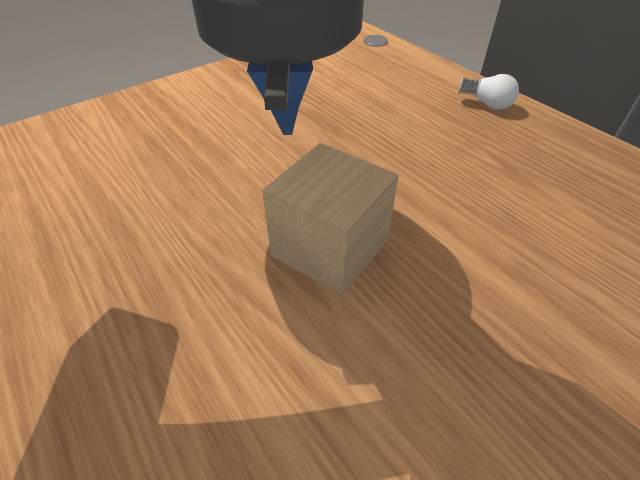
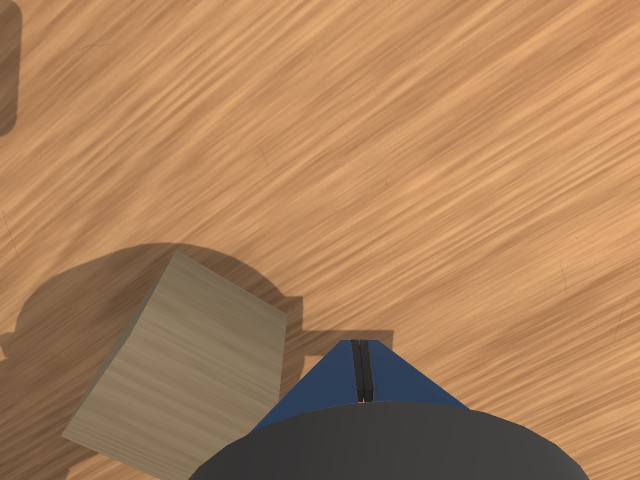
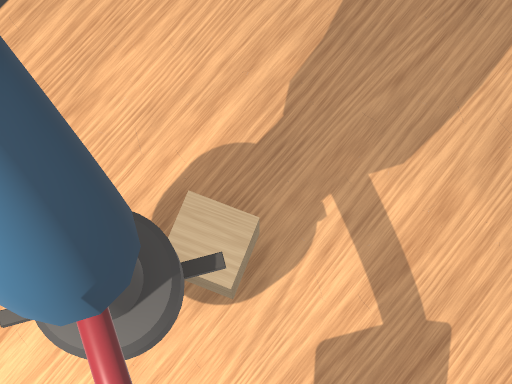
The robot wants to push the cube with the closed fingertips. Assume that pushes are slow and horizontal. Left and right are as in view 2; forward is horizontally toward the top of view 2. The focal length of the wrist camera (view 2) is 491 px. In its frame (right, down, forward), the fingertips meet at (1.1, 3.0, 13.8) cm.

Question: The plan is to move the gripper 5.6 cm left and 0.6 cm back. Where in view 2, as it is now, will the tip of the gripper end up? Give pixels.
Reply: (162, 362)

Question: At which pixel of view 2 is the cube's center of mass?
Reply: (186, 368)

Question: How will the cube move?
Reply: It slides, and turns counterclockwise by about 30° (seen from above).

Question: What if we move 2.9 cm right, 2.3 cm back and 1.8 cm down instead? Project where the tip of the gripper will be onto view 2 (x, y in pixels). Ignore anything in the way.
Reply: (438, 365)

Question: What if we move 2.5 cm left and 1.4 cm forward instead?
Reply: (268, 303)

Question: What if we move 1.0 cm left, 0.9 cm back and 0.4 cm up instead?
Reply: (322, 379)
